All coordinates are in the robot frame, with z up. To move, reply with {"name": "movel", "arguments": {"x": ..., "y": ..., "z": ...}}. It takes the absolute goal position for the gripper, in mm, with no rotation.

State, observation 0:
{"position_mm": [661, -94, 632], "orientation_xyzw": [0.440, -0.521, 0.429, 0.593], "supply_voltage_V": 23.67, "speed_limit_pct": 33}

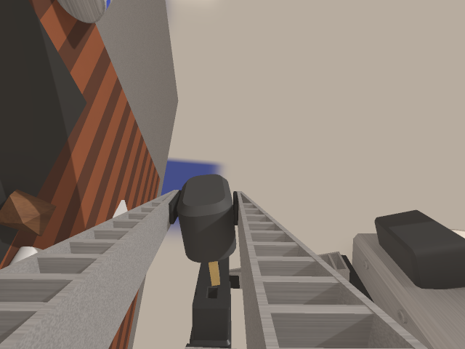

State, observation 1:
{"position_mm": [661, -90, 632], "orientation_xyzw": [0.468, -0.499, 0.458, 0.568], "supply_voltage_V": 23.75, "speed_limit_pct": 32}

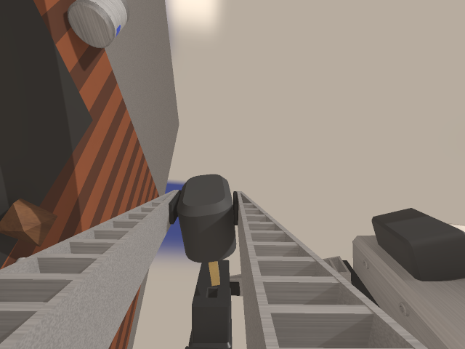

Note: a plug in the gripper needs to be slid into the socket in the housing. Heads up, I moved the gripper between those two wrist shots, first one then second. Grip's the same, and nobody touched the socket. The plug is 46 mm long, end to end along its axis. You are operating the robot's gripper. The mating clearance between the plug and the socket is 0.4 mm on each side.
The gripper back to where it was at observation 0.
{"name": "movel", "arguments": {"x": 661, "y": -94, "z": 632}}
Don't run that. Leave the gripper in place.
{"name": "movel", "arguments": {"x": 661, "y": -90, "z": 632}}
